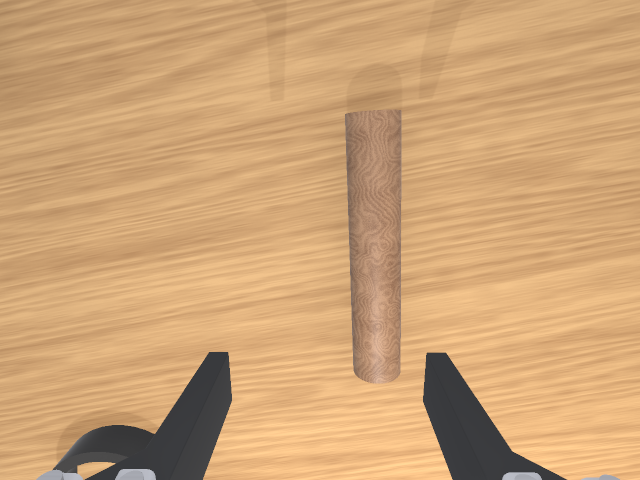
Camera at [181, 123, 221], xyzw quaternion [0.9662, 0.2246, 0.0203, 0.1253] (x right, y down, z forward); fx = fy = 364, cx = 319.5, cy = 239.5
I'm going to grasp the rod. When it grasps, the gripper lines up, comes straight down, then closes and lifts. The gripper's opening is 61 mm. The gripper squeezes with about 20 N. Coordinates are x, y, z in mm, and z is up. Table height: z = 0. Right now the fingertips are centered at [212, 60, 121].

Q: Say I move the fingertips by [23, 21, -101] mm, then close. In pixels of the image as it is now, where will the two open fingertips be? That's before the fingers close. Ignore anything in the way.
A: [325, 257] and [431, 257]

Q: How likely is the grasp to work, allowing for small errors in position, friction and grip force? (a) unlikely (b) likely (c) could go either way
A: c

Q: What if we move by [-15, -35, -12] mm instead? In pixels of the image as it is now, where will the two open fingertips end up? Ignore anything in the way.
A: [163, 416] and [330, 417]

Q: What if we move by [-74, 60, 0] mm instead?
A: [55, 83] and [291, 81]

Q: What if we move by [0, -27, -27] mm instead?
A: [220, 388] and [371, 389]

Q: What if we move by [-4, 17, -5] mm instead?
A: [244, 321] and [438, 322]

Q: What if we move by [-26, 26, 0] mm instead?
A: [182, 274] and [391, 274]

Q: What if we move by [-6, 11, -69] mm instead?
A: [264, 267] and [389, 267]
